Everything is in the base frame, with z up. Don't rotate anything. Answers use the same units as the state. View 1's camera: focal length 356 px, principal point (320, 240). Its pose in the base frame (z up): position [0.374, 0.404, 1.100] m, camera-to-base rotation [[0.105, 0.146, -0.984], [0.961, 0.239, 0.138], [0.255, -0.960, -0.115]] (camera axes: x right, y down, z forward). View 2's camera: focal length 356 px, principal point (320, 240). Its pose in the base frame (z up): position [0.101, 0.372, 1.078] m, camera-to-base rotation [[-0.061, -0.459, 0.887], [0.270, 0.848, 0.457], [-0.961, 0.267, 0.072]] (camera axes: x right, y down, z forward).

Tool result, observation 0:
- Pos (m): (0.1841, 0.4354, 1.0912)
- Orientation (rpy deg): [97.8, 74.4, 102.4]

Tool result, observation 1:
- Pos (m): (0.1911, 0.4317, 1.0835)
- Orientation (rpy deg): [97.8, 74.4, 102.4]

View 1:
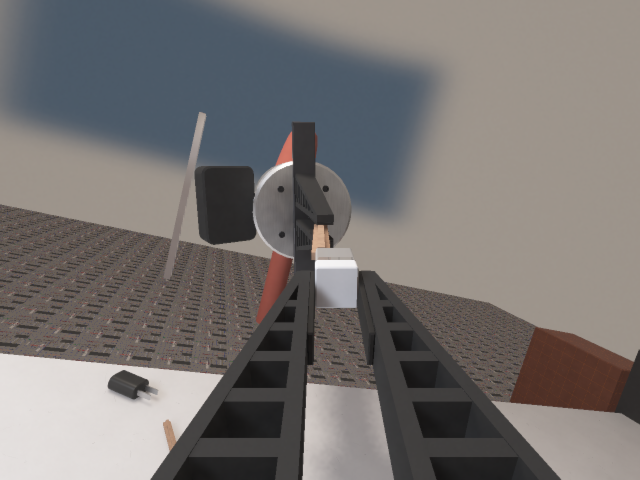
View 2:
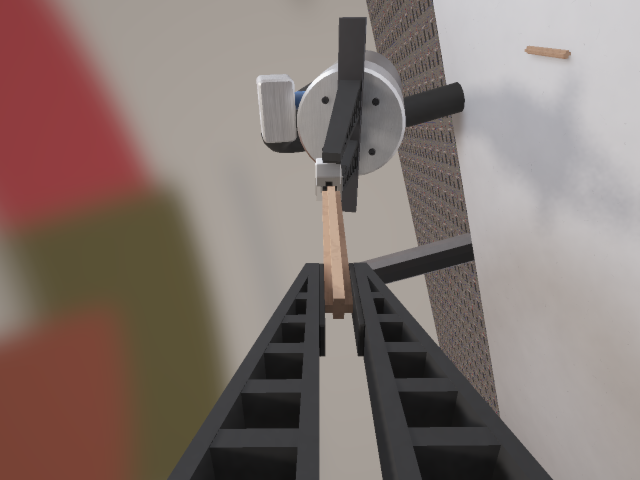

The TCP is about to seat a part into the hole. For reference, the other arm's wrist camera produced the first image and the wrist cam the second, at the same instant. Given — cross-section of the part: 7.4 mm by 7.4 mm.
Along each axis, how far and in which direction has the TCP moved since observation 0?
(0.0070, -0.0037, -0.0077)
